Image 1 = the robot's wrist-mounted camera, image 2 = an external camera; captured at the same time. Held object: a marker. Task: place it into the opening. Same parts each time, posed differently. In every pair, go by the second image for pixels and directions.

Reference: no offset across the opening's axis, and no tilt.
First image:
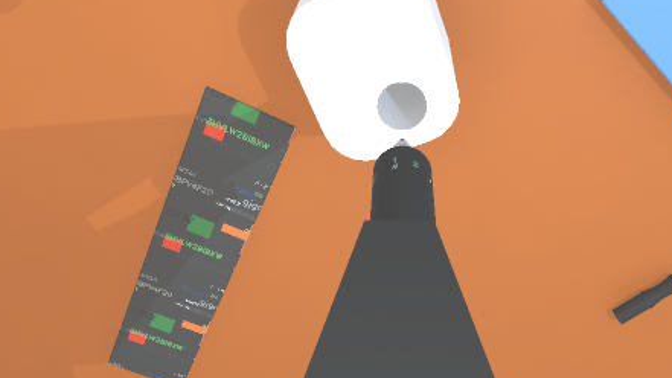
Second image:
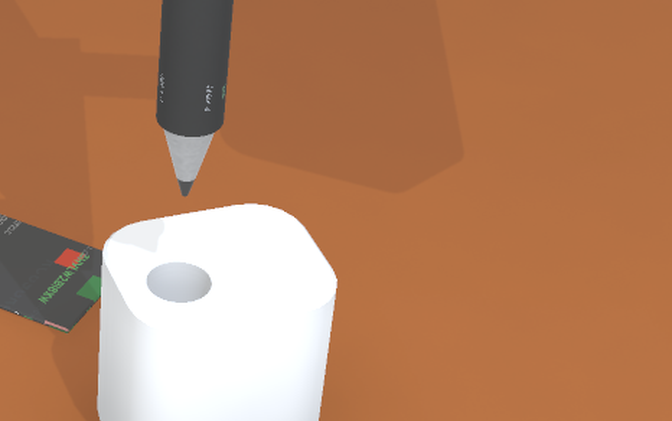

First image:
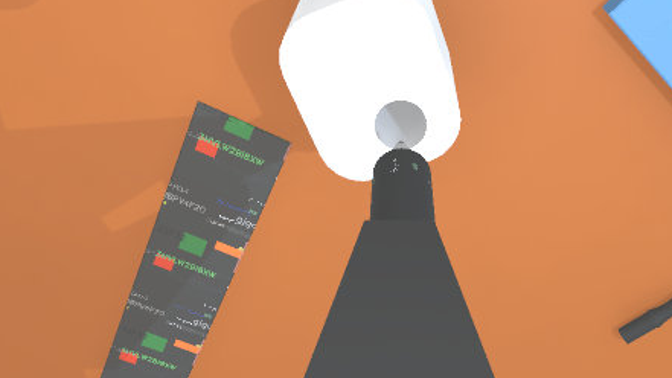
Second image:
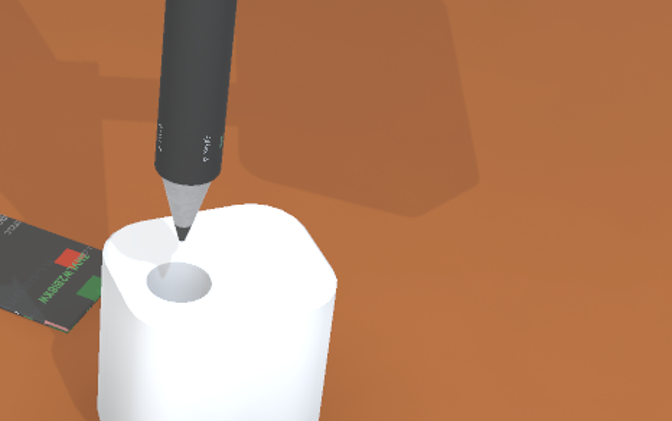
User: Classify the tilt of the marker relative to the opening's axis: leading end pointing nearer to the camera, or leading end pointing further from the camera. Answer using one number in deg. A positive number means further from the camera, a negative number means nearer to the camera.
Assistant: 0

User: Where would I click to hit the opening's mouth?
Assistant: (179, 282)

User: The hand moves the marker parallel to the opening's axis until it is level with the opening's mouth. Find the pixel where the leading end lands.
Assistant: (179, 282)

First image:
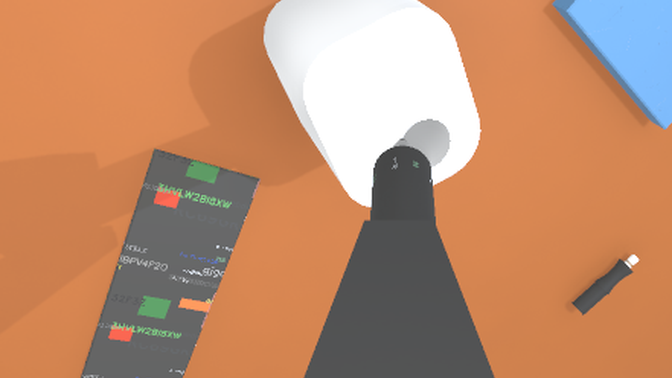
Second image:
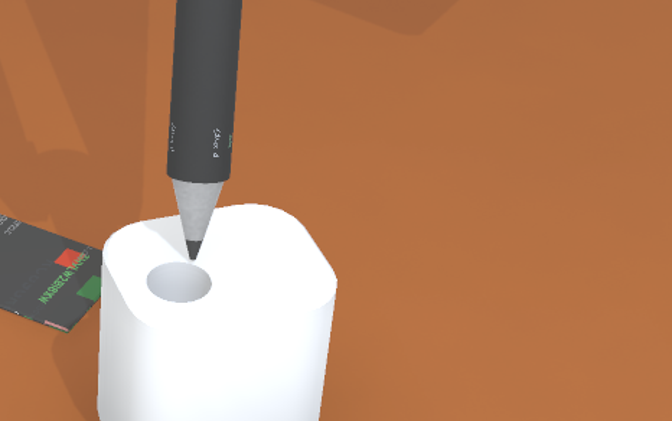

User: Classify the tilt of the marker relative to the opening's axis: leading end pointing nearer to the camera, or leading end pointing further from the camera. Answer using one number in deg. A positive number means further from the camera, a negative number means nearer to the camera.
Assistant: -20

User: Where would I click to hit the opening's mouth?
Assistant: (179, 282)

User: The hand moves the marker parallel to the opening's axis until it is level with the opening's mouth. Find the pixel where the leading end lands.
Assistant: (192, 263)

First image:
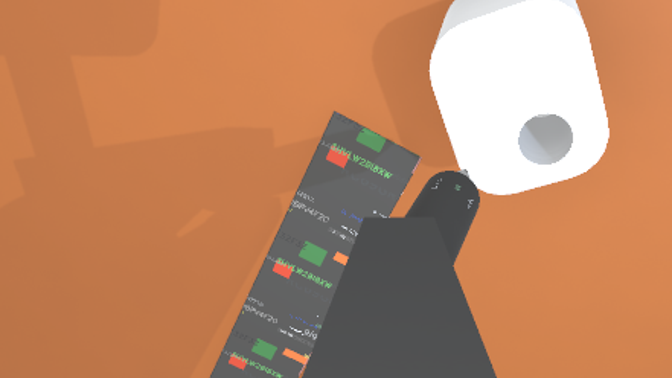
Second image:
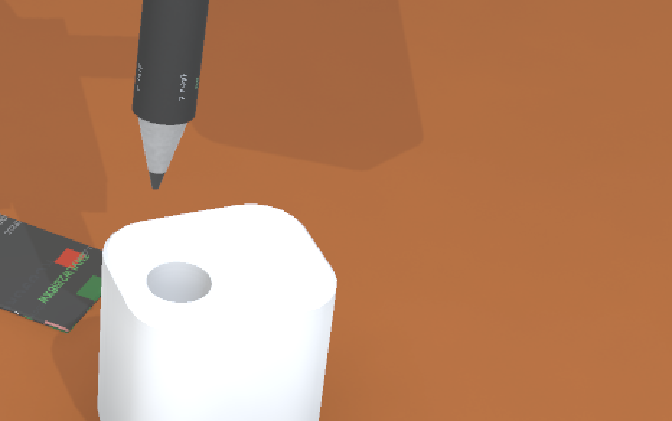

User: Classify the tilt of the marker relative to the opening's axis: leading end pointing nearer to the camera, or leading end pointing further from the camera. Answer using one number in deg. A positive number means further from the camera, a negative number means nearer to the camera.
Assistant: -7

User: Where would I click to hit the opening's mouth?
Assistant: (179, 282)

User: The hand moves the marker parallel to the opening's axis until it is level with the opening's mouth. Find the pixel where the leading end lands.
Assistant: (153, 225)

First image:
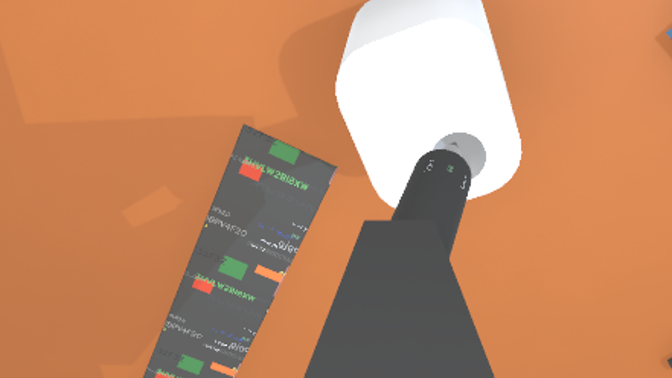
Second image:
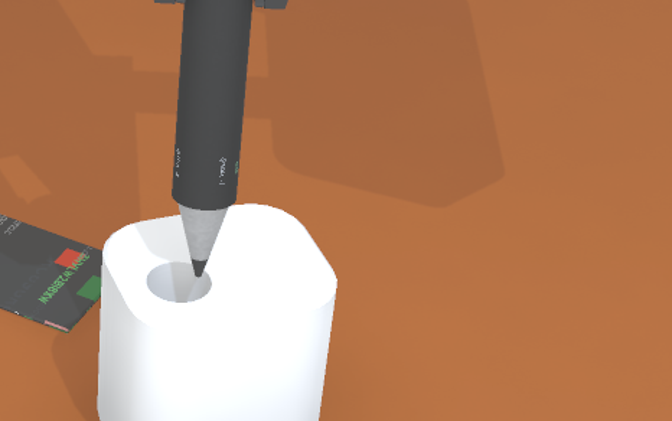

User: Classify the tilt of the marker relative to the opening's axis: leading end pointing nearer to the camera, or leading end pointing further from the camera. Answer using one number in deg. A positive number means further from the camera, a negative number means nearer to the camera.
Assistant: -10

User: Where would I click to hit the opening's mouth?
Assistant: (179, 282)

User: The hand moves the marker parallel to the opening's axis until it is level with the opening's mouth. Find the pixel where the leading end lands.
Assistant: (197, 279)
